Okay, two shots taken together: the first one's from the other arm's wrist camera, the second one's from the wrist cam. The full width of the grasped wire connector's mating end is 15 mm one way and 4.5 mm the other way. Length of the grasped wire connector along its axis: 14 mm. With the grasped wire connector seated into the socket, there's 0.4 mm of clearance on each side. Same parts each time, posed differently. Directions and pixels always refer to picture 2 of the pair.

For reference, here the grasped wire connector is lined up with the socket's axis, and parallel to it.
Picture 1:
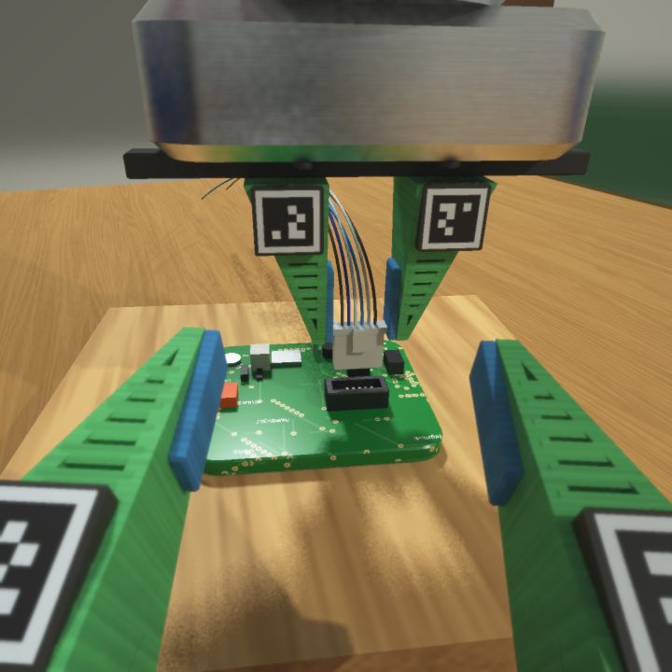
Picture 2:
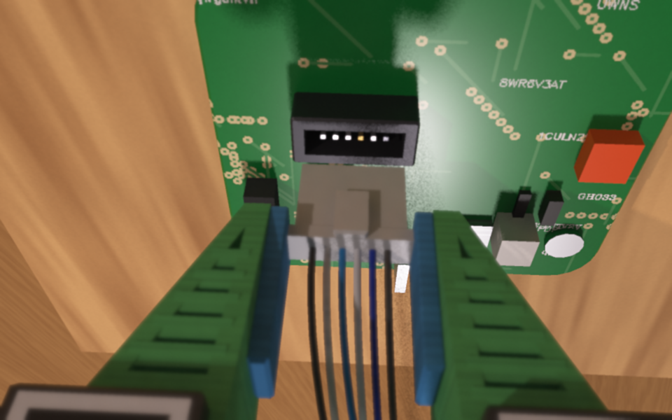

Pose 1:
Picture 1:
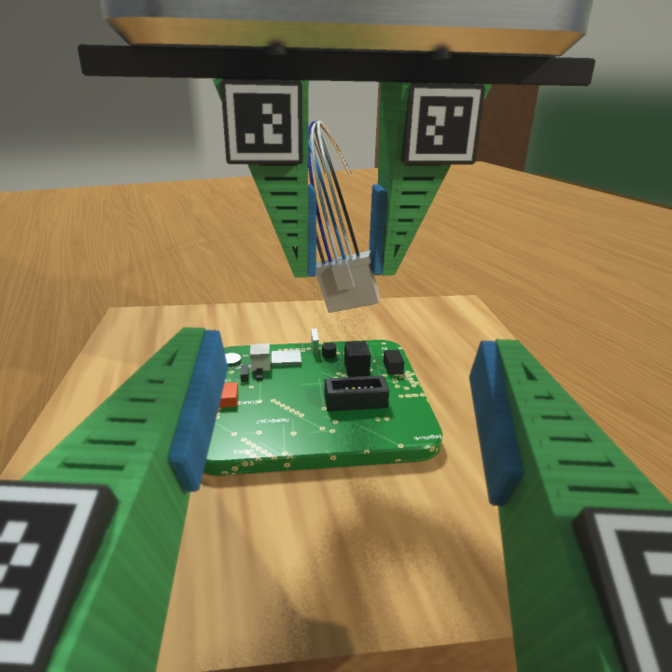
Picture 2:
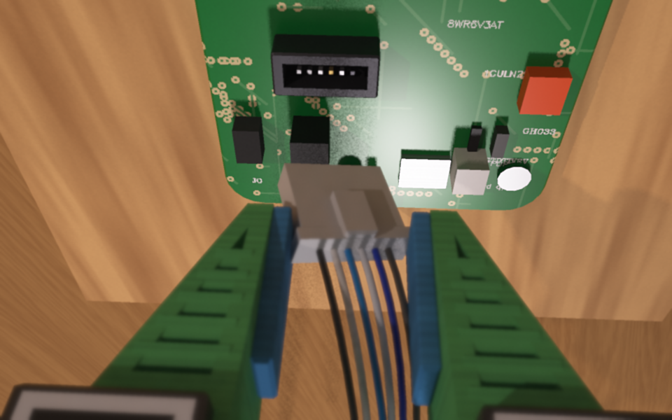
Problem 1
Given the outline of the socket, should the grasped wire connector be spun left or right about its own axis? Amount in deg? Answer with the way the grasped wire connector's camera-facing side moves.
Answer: 16° left

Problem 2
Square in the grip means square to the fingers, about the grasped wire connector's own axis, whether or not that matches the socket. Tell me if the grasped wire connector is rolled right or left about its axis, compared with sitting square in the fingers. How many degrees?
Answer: 17° right

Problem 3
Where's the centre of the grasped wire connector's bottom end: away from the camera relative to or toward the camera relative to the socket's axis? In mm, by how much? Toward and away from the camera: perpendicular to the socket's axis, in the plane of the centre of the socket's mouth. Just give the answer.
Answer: 3.1 mm toward

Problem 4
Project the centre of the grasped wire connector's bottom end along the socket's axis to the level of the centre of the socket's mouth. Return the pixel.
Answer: [336, 63]

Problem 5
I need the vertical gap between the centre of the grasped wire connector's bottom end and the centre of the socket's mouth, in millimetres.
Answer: 29.1

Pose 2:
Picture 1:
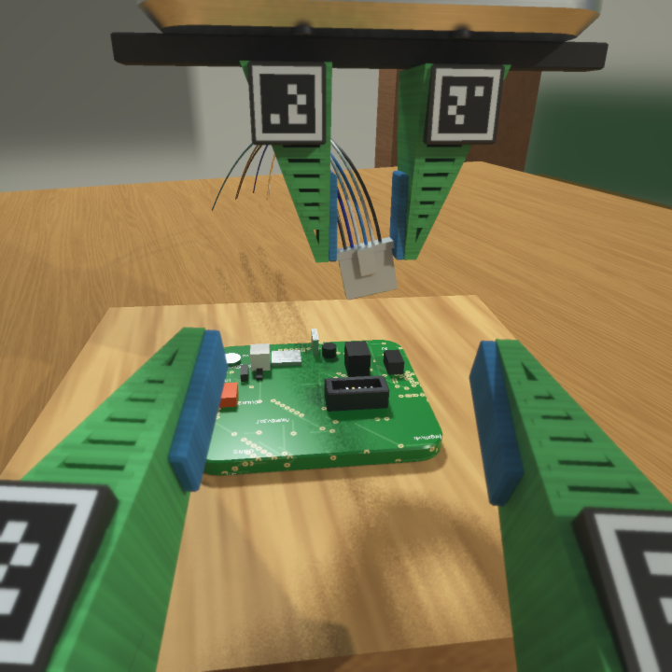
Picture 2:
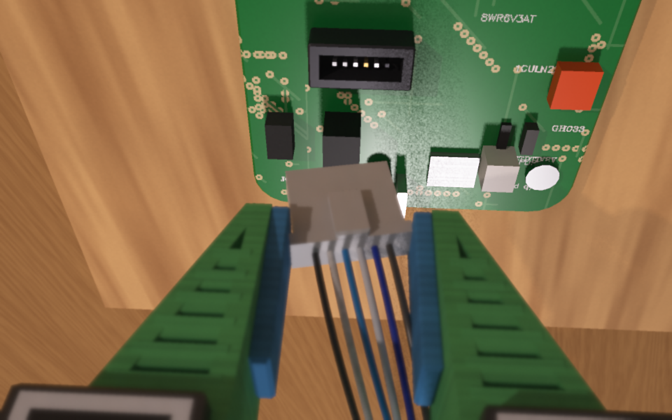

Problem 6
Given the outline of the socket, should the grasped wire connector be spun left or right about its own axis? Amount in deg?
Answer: 0°

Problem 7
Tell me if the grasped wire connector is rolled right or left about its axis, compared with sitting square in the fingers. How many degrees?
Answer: 0°

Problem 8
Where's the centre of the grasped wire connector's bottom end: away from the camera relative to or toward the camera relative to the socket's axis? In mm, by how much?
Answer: 0.5 mm toward

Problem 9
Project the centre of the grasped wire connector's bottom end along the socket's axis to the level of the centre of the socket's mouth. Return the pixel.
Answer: [343, 65]

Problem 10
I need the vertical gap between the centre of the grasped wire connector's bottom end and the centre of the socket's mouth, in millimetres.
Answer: 31.9

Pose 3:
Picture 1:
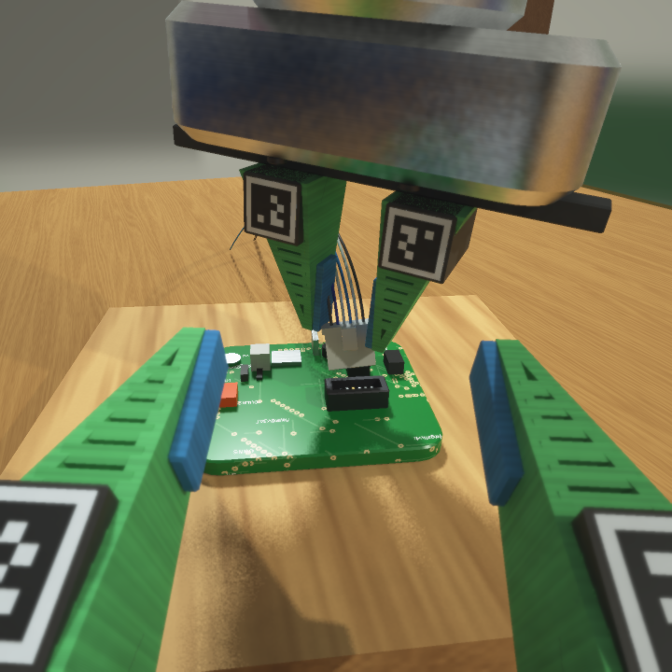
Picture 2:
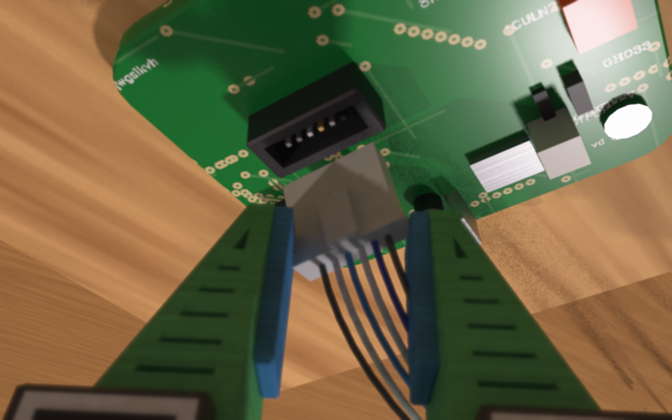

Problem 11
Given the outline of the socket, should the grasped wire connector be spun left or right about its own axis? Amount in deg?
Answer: 4° left

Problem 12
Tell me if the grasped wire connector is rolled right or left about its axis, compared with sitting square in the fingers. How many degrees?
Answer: 27° left

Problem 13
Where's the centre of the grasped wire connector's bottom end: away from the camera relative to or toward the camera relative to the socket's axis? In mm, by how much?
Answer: 1.5 mm away

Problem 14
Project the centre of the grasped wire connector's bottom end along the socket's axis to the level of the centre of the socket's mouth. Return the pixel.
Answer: [331, 145]

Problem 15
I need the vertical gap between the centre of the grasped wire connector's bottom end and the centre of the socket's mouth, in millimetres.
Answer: 5.6

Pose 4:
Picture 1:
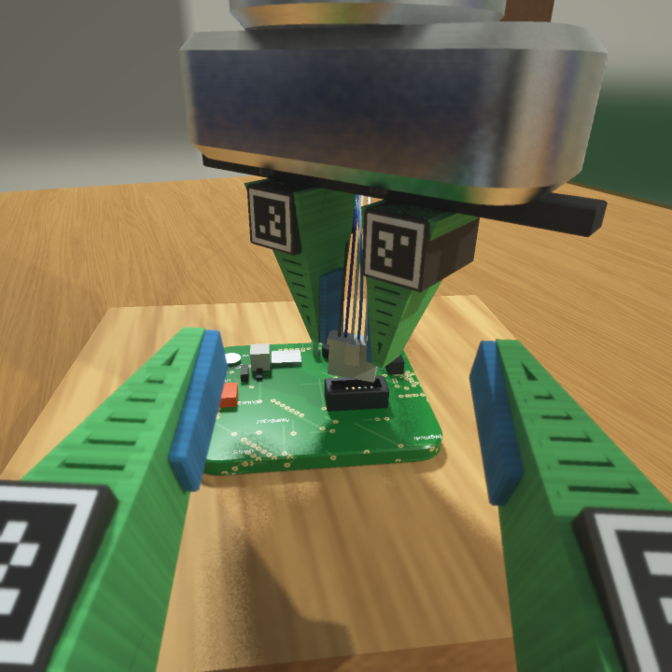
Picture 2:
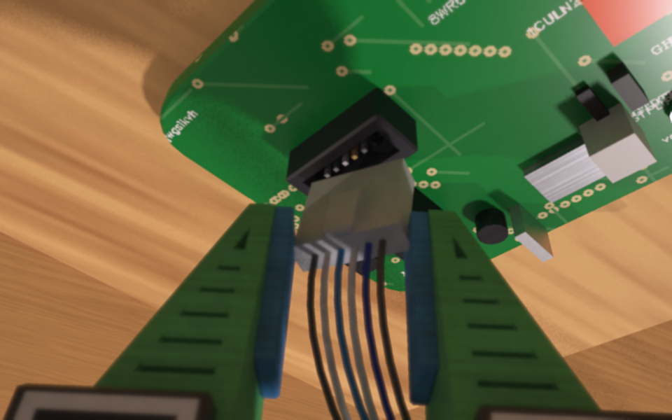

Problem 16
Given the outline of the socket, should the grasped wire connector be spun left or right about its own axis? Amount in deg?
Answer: 18° left

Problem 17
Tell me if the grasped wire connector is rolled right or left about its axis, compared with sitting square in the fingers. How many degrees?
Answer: 26° left

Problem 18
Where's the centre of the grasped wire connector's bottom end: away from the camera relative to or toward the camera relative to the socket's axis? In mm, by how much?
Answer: 0.1 mm away

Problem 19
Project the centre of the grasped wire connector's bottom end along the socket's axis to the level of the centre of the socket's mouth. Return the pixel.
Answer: [362, 168]

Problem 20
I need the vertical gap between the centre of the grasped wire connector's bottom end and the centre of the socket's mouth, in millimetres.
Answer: 2.8
